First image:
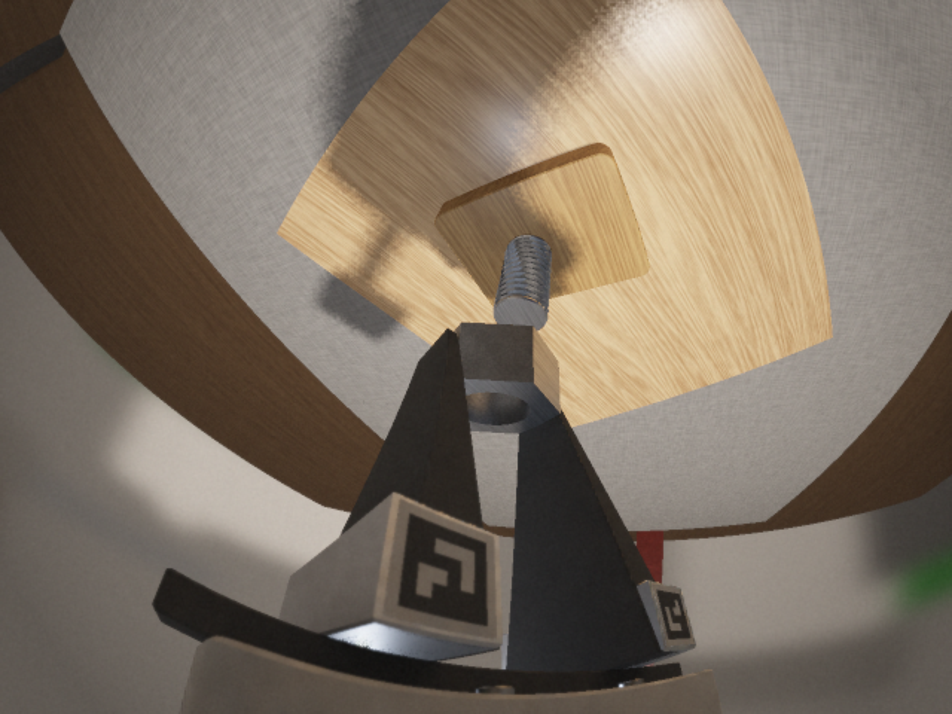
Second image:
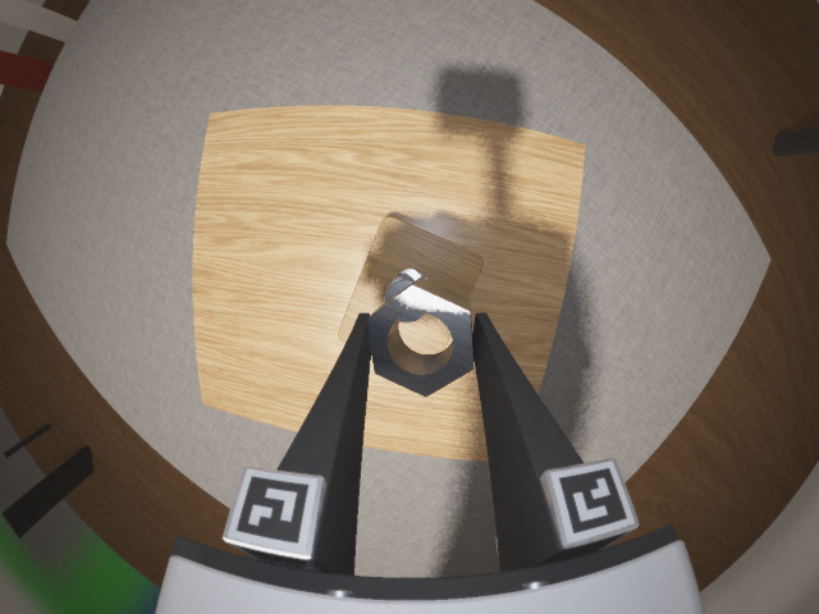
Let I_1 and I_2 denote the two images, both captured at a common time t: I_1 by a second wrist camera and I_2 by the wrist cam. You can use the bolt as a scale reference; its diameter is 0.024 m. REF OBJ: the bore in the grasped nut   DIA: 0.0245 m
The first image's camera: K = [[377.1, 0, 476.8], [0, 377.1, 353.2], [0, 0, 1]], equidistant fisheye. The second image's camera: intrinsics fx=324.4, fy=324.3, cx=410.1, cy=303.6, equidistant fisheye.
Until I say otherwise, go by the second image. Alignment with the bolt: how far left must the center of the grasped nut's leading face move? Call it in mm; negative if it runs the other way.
11.1
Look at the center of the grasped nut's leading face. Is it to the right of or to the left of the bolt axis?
right
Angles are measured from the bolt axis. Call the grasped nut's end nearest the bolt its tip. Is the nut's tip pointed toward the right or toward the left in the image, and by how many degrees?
Toward the right, 7°
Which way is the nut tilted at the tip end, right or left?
Right
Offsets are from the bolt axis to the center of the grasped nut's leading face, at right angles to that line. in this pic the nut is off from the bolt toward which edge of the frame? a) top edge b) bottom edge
b
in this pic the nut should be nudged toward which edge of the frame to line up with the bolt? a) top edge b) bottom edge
a
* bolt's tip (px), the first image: (519, 317)
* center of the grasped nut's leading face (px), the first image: (495, 357)
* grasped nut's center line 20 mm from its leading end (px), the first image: (492, 409)
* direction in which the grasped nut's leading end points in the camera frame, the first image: [0.08, -0.83, 0.56]
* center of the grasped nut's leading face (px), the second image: (426, 328)
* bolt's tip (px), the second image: (406, 301)
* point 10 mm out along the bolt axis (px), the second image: (404, 306)
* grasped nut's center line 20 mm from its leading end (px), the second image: (419, 344)
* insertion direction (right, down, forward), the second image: [0.06, -0.22, 0.97]
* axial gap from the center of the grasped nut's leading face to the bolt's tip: 30.4 mm
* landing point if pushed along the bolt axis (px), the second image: (427, 310)
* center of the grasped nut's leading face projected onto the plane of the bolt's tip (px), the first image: (507, 297)
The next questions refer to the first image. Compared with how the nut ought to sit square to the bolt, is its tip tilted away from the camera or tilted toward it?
Toward it
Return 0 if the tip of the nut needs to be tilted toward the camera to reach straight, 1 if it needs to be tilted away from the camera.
1
